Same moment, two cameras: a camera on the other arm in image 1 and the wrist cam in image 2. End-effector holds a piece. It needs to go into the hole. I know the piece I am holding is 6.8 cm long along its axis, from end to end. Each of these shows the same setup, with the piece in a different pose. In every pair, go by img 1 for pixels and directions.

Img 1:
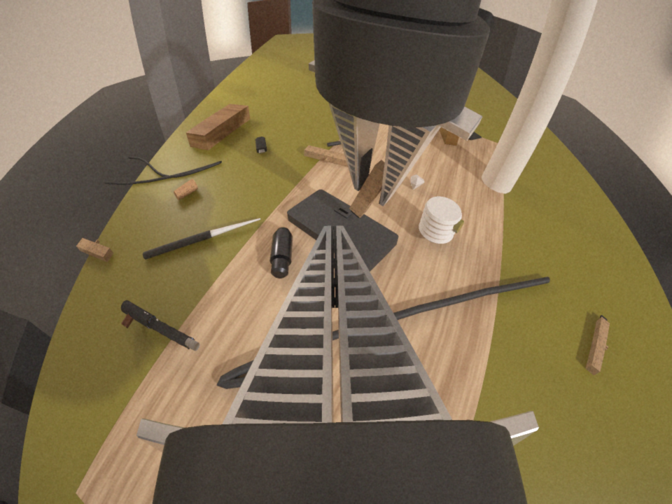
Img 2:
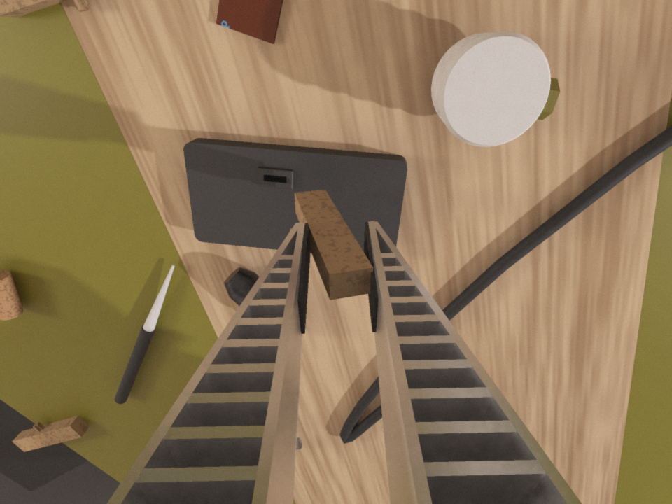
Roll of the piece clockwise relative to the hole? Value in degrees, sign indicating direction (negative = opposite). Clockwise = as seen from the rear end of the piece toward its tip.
-4

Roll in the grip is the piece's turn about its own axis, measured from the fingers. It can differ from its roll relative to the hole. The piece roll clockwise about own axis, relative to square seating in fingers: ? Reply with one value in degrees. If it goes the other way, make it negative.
0

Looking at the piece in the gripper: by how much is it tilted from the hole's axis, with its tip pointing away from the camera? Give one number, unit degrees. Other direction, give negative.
14

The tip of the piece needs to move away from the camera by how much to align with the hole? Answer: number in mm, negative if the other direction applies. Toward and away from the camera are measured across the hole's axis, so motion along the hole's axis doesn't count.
12.3

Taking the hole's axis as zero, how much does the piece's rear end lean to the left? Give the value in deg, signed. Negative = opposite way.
-15

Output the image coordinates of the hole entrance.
(343, 211)

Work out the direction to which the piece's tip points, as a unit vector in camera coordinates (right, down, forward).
[-0.26, 0.39, 0.88]

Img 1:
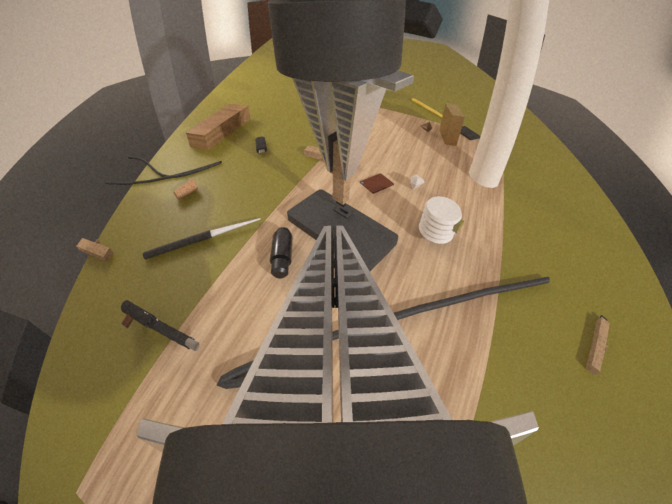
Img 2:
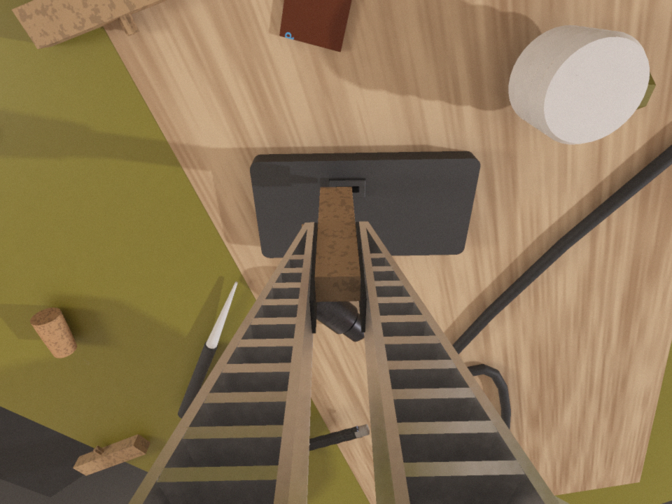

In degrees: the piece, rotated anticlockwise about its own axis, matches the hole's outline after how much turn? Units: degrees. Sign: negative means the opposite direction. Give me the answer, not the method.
0

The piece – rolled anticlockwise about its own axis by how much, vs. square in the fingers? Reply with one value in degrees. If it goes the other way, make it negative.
0

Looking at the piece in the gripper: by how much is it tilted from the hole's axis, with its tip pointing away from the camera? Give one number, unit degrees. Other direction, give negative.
0

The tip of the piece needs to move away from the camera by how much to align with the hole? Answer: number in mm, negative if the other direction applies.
-4.4

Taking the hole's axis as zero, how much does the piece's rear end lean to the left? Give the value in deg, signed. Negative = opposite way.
0

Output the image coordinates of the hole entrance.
(343, 211)

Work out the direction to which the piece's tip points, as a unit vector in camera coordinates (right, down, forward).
[-0.02, 0.63, 0.78]

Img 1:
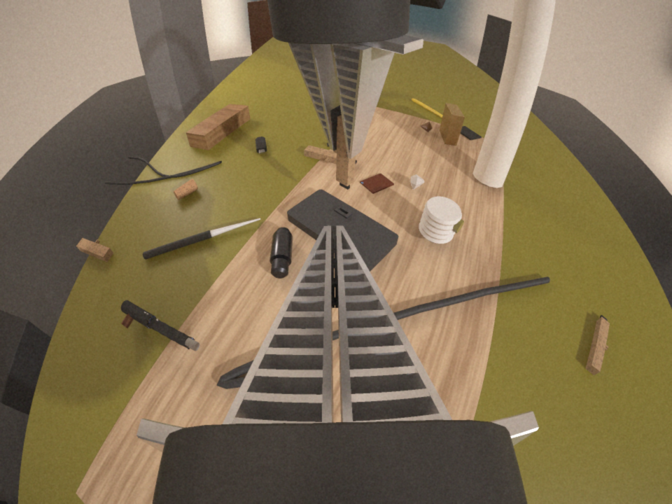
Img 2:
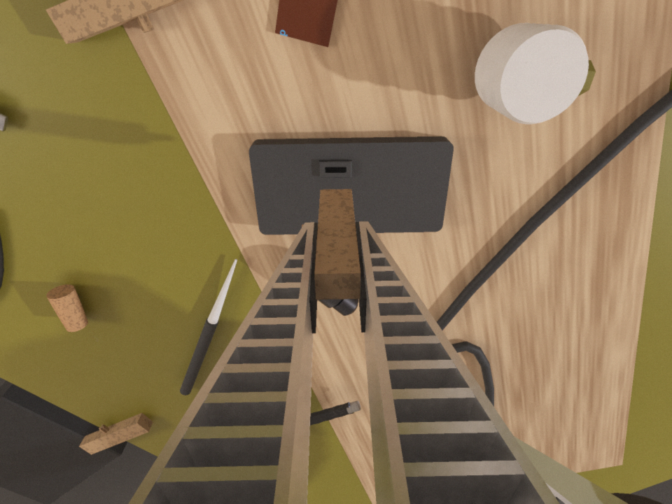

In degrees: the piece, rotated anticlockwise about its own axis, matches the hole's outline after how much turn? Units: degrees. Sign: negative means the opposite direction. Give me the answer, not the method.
0

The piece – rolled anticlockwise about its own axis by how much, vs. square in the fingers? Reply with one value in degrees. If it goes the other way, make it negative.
0

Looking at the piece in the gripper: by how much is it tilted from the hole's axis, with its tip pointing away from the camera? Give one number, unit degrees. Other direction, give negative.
0

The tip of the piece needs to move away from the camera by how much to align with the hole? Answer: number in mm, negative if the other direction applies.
0.0

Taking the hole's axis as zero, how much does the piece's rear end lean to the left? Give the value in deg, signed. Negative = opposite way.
0

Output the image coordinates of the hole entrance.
(343, 211)

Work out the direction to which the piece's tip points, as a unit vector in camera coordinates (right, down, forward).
[-0.02, 0.63, 0.78]
